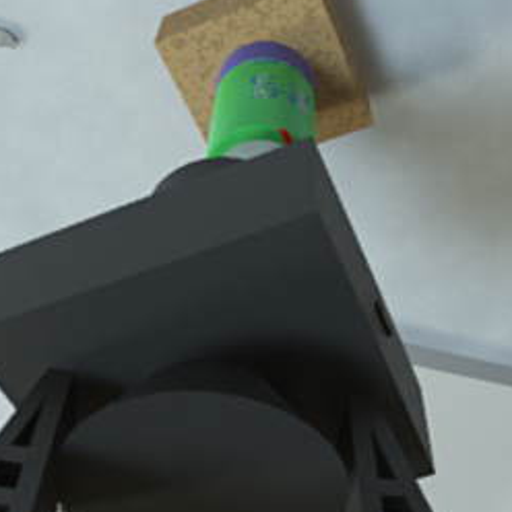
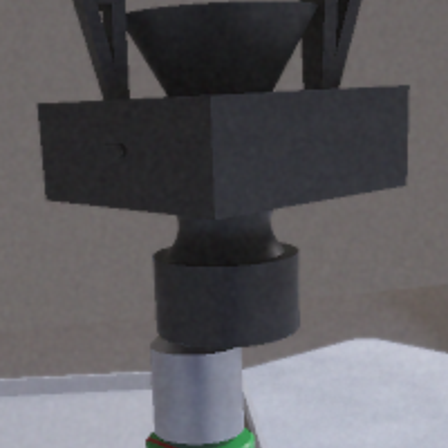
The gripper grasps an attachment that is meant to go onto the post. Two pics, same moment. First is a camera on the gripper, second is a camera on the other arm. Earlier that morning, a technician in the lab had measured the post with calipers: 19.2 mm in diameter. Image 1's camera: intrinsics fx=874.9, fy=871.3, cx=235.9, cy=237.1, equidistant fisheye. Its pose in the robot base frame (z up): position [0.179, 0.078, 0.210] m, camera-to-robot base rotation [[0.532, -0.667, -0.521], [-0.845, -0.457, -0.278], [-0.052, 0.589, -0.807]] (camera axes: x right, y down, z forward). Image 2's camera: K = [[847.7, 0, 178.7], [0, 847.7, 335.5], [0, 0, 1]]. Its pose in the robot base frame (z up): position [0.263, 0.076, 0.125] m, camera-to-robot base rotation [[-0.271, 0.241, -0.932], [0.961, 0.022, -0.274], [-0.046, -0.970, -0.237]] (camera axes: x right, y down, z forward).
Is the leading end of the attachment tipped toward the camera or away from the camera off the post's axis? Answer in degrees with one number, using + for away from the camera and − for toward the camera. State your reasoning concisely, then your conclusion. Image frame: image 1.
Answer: If it were straight, the attachment would be seen about 36° from end-on
It's seen about 33° from end-on
Its rear end leans 36 - 33 = 3° toward the camera, so its leading end points away from the camera
=> 3
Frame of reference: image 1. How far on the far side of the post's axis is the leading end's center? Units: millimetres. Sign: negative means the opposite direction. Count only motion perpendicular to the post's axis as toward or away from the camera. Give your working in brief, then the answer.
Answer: Image 1: leading end at (224, 227), post at (257, 242)
Image 2: leading end at (227, 327), post at (195, 333)
Let g be the gap along the axis, d the offset away from image 1's camera, and s the offset to the right in image 1
s ≈ -6.0 mm
In image 1 it looks -2.4 mm out along the axis: 0.59 g + 0.8 d + 0.03 s = -2.4
In image 2 it looks 0.9 mm out along the axis: 0.97 g + 0.23 d - 0.05 s = 0.9
Solving: g = 1.5 mm, d = -3.9 mm
=> -3.9
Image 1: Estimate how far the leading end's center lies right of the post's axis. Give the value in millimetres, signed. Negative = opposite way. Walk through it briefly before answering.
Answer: Leading end at (224, 227), post at (257, 242)
Gap along the axis ≈ 1.5 mm
Pushed straight on, it lands at (225, 222)
Its miss has a component of 33.5 px left
Scale that way ≈ 5.57 px/mm
Offset = 33.5 / 5.57 = 6.0 mm
=> -6.0
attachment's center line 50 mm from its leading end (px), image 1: (206, 435)
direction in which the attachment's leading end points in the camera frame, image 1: [0.04, -0.56, 0.83]
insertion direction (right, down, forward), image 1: [0.05, -0.59, 0.81]
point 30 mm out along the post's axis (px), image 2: (188, 187)
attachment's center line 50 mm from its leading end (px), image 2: (219, 71)
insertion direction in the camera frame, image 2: [0.05, 0.97, 0.24]
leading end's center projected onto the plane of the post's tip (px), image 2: (228, 335)
